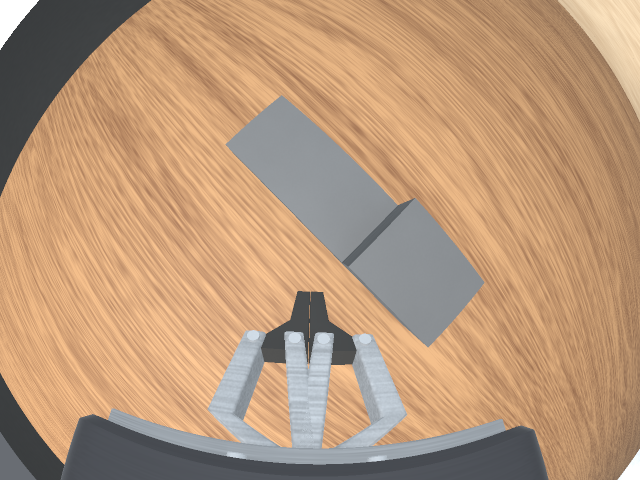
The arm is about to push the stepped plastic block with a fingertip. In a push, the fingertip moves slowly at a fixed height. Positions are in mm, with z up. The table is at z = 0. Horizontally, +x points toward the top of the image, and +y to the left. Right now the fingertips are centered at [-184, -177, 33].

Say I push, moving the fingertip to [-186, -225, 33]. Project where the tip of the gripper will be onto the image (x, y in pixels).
[413, 300]

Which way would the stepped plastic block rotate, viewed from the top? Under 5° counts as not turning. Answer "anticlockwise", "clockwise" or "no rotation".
anticlockwise

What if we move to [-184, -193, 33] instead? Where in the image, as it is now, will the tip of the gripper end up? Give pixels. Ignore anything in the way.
[346, 299]

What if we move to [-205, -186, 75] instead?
[339, 388]

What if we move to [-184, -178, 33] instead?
[313, 299]

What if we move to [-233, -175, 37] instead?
[307, 396]

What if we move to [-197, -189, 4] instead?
[332, 310]

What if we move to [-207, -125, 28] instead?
[208, 338]

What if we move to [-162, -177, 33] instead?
[309, 249]
